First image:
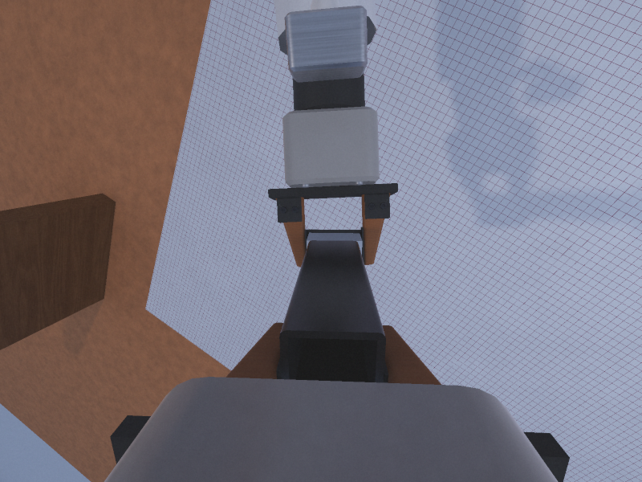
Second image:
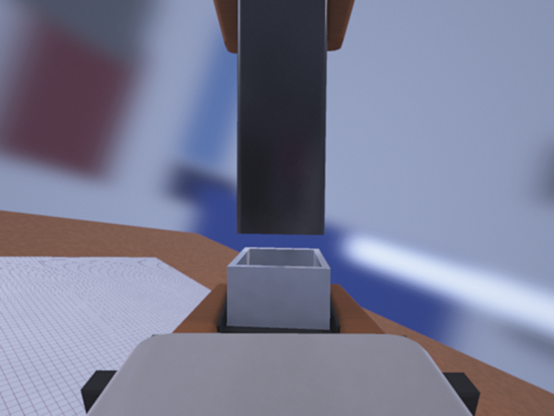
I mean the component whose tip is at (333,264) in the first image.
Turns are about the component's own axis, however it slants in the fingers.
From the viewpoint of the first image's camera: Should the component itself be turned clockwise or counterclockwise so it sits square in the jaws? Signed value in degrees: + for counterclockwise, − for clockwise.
0
